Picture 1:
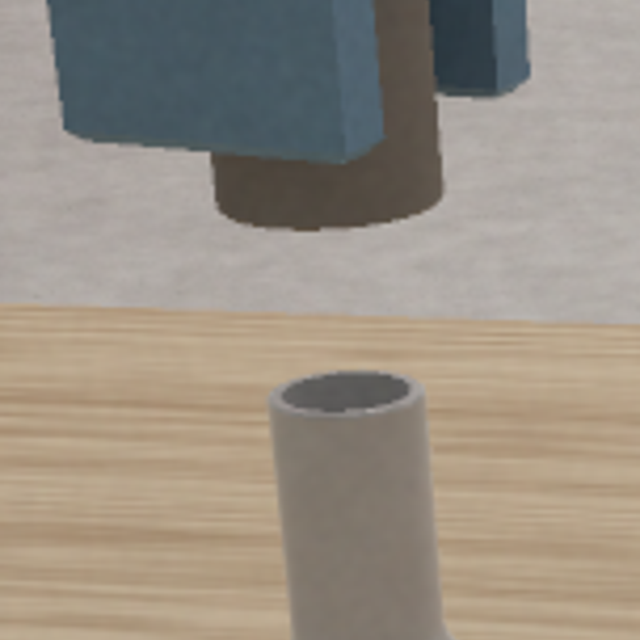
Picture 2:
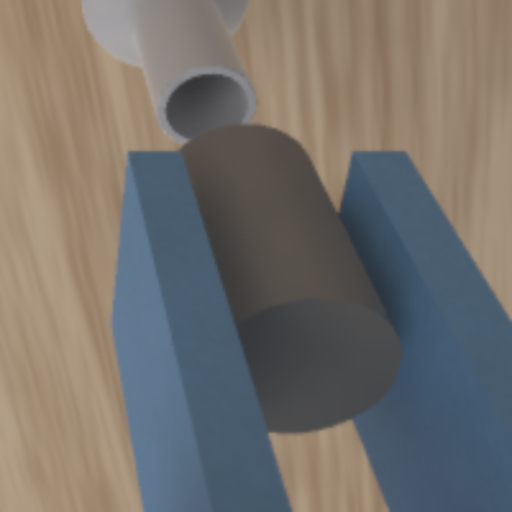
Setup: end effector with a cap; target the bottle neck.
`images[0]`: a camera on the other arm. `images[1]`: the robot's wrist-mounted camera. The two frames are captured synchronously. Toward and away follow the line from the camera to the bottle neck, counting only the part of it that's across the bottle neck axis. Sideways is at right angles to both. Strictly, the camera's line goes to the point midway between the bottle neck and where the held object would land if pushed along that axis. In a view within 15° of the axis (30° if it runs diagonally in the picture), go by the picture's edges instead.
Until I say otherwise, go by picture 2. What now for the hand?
It's lined up and straight, so push it straight on.

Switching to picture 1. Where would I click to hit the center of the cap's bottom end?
[331, 202]

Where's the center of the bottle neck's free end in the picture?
[346, 391]

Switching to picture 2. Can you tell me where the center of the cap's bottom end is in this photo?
[234, 184]

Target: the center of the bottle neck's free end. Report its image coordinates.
[206, 108]

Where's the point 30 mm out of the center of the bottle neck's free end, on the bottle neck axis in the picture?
[288, 330]

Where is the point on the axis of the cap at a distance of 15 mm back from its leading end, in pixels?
[280, 306]

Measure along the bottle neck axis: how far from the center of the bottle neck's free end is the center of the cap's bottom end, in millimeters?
12.5 mm

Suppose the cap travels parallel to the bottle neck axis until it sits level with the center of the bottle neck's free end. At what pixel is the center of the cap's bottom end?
[205, 107]

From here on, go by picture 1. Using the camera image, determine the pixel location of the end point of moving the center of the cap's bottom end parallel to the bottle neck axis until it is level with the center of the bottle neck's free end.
[348, 391]
